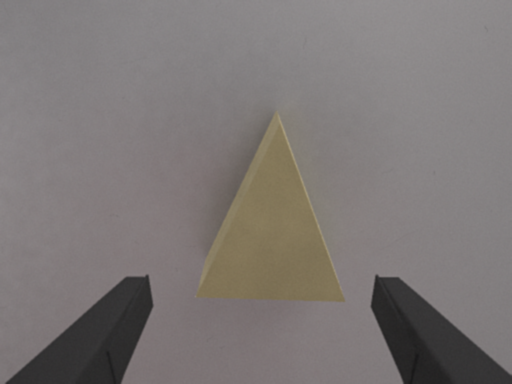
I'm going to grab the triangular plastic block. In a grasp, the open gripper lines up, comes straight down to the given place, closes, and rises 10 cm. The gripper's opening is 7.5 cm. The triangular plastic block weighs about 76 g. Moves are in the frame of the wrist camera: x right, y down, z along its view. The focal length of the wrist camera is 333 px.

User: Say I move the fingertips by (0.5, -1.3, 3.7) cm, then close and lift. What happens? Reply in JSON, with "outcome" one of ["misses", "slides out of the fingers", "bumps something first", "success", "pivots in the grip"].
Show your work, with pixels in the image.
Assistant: Open fingertips: (188, 236) and (355, 236)
Their height above the table: 2.1 cm
Way in: clear.
The fingers overlap it by 1.0 cm from their tips.
Width at the pads: 5.0 cm
Once gripped, the pads press on it about 25° from head-on.
Weight: about 76 g
Center of mass: (272, 231), 0.1 cm horizontally from the middle of where it's gripped
The pads can hold that.
Answer: {"outcome": "success"}

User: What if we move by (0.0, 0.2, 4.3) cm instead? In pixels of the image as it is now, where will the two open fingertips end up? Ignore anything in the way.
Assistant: (180, 267) and (340, 267)

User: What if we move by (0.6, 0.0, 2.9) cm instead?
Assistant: (186, 270) and (361, 270)

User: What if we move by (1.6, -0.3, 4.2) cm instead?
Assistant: (214, 258) and (376, 258)

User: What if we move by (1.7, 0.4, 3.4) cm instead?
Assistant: (213, 277) and (383, 277)

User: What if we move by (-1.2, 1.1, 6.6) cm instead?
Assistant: (166, 274) and (306, 275)

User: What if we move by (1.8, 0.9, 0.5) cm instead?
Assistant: (207, 309) and (419, 310)
